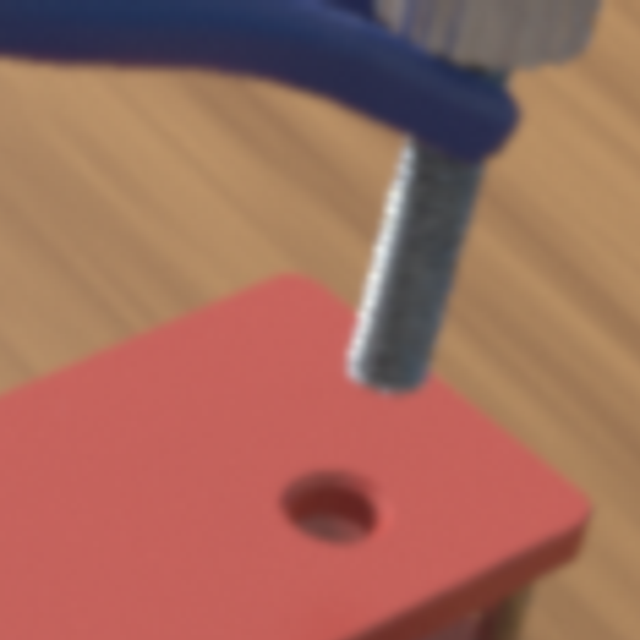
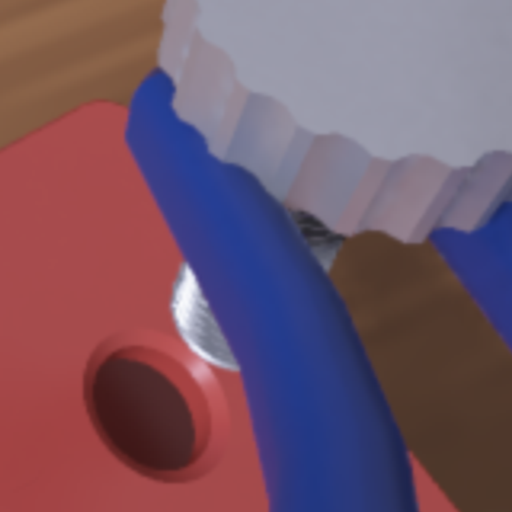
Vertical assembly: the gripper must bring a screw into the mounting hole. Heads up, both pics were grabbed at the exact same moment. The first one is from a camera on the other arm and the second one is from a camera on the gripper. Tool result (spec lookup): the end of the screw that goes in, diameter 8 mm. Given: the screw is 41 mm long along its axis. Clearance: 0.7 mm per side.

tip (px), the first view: [386, 376]
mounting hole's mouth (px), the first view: [336, 506]
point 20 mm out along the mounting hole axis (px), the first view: [370, 336]
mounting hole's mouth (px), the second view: [155, 403]
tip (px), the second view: [226, 318]
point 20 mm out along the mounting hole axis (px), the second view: [243, 333]
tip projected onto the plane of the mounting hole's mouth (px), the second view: [159, 375]
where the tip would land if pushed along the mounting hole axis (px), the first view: [358, 510]

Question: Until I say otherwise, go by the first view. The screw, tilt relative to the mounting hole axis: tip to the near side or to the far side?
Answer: near side

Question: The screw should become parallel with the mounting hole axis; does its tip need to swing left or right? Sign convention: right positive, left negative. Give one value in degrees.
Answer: 3

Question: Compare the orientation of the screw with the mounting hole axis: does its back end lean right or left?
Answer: right

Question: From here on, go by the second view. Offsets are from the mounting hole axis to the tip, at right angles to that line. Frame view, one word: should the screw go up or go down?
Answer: down

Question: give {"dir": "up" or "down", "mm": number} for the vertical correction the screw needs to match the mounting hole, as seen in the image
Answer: {"dir": "down", "mm": 2.1}
